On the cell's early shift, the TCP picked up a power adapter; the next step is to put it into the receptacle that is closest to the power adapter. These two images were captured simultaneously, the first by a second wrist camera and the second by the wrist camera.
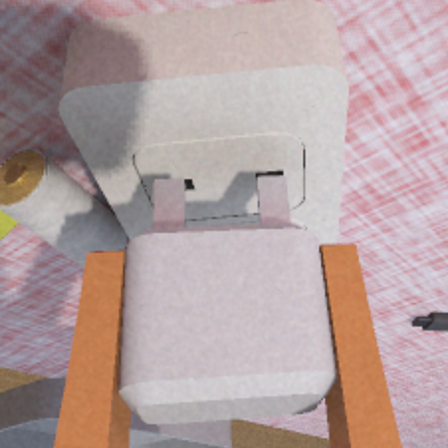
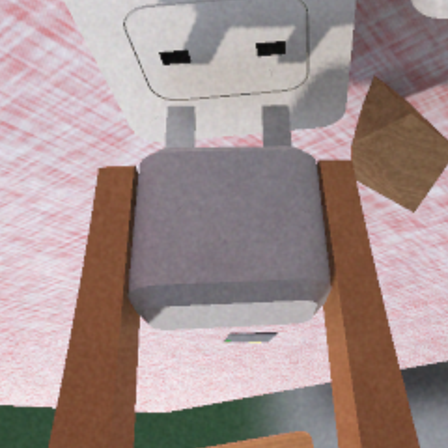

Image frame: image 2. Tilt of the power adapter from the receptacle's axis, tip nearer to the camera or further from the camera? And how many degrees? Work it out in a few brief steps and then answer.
Tip at x=228, y=109
30 mm back along its center line: x=230, y=222
If it were straight, that would be at x=231, y=223
The difference has a component of 1.1 px nearer to the camera
At about 2.01 px/mm, that's 1.1 / 2.01 = 0.5 mm
Its back end leans asin(0.5 / 30) = 1° that way, so its tip points further from the camera
Answer: Further, 1 degree
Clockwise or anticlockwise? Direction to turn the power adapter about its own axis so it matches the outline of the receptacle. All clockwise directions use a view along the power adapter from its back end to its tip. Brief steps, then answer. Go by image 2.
Across its tip, its midline runs from x=168, y=109 to x=287, y=108
Matched to the receptacle, that would run from x=169, y=114 to x=287, y=104
So it's rolled about 7° clockwise
Answer: Anticlockwise
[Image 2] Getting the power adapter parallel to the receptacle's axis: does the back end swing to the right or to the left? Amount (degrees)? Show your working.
Tip at x=228, y=109
30 mm back along its center line: x=230, y=222
If it were straight, that would be at x=231, y=223
The difference has a component of 1.2 px to the left
At about 4.81 px/mm, that's 1.2 / 4.81 = 0.2 mm
Its back end leans asin(0.2 / 30) = 0° that way
Answer: 0 degrees
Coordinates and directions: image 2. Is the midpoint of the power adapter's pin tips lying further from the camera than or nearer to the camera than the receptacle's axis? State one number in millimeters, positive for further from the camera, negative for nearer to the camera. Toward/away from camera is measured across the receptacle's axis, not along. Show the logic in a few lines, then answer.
Image 2: tip at x=228, y=109, receptacle at x=223, y=53
Image 1: tip at x=220, y=181, receptacle at x=224, y=181
Let g be the gap along the axis, d the offset away from image 2's camera, and s the offset to the right in image 2
s ≈ 0.9 mm
In image 2 it looks 13.1 mm out along the axis: 0.73 g + 0.68 d = 13.1
In image 1 it looks 0.0 mm out along the axis: 0.8 g - 0.6 d - 0.01 s = 0.0
Solving: g = 8.0 mm, d = 10.7 mm
Answer: 10.7
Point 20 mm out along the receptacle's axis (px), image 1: x=227, y=253
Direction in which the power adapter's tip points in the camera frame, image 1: [-0.09, -0.88, 0.48]
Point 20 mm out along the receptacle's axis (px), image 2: x=224, y=124
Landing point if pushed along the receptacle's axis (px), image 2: x=227, y=83
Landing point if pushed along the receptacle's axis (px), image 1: x=220, y=152
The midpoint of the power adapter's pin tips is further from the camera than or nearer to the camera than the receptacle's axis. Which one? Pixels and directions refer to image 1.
Nearer
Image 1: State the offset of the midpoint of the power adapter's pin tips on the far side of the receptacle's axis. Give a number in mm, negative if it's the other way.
-10.6
